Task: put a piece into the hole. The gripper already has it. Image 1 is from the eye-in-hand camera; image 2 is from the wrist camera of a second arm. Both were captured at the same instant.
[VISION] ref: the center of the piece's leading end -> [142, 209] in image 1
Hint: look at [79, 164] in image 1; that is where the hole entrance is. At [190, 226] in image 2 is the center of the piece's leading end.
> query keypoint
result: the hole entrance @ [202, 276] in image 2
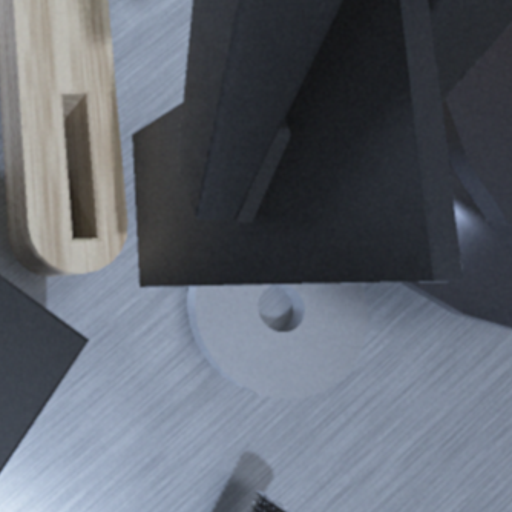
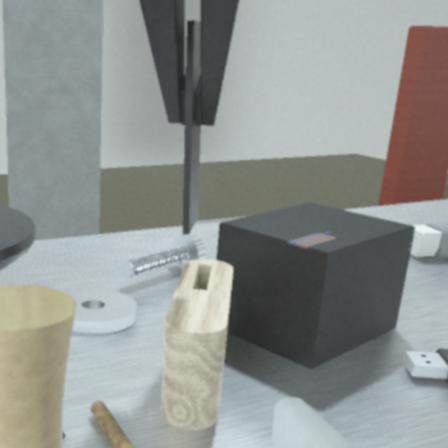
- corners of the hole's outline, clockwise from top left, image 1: [61, 93], [86, 92], [98, 238], [72, 239]
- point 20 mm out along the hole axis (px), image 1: [104, 144]
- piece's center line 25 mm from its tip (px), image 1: [202, 190]
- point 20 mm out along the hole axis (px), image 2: [207, 222]
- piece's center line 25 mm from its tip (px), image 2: [192, 157]
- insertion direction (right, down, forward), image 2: [-0.02, 0.93, 0.36]
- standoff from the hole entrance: 15.3 mm
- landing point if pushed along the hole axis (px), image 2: [187, 265]
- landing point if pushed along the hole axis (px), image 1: [118, 218]

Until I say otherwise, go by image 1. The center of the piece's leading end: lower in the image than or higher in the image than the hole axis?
lower

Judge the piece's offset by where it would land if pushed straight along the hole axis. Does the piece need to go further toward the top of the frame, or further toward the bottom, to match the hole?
Further toward the top

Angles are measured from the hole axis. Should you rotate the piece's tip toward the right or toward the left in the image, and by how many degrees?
Toward the right, 2°

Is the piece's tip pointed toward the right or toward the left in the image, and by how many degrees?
Toward the left, 2°

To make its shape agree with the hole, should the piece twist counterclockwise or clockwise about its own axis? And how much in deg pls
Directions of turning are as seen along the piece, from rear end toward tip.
2° counterclockwise

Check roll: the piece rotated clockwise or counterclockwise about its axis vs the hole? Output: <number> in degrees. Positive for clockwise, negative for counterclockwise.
2

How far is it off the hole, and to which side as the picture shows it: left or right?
6.8 mm to the right

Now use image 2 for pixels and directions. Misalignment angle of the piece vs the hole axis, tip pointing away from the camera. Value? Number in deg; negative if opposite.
0
